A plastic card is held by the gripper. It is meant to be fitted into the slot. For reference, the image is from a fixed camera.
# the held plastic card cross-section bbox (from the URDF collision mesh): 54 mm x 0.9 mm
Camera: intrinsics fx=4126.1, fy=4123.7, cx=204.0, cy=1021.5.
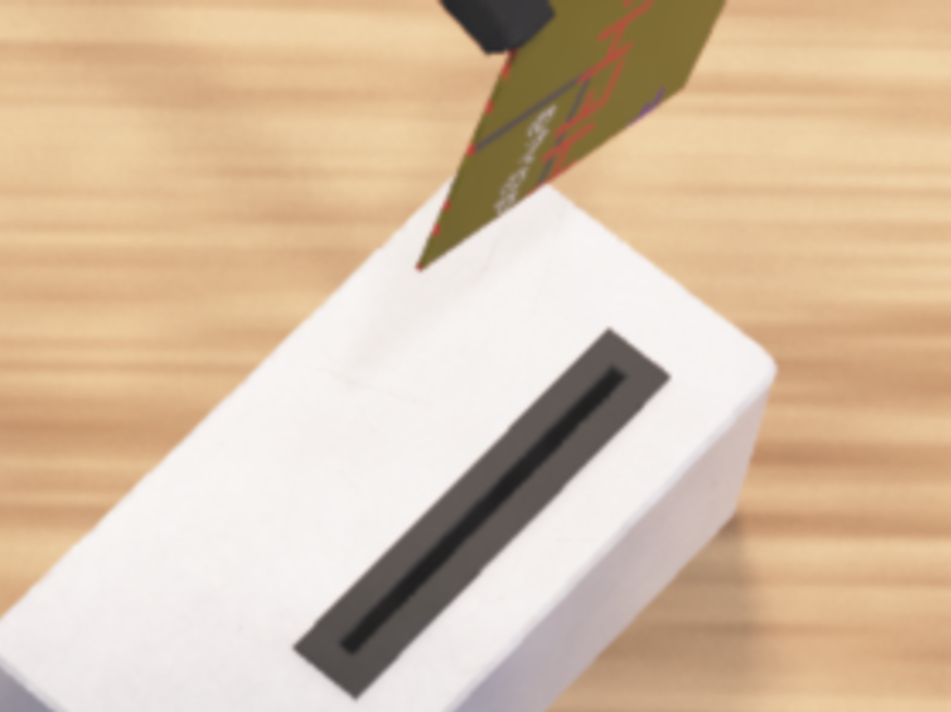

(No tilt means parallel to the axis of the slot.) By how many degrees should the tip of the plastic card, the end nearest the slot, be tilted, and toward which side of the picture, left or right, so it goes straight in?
12° to the right
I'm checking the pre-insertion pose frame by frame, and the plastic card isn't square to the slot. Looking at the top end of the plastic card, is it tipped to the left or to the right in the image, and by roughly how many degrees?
To the right, about 12°
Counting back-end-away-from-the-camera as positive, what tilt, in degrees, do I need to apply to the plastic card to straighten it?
-18 degrees
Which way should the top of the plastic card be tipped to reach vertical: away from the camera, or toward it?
toward
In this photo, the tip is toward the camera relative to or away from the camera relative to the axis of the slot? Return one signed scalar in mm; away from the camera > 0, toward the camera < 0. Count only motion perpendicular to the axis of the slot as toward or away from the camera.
2.9
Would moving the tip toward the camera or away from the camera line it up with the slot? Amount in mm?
Toward, 2.9 mm
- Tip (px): (553, 176)
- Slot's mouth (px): (484, 508)
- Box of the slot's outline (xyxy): [339, 366, 626, 654]
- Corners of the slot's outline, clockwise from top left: (612, 366), (626, 376), (353, 654), (339, 643)
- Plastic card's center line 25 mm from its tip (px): (630, 9)
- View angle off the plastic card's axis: 52°
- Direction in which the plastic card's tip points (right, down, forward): [-0.27, 0.57, 0.77]
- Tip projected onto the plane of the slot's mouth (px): (497, 490)
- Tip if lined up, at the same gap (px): (538, 195)
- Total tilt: 22°
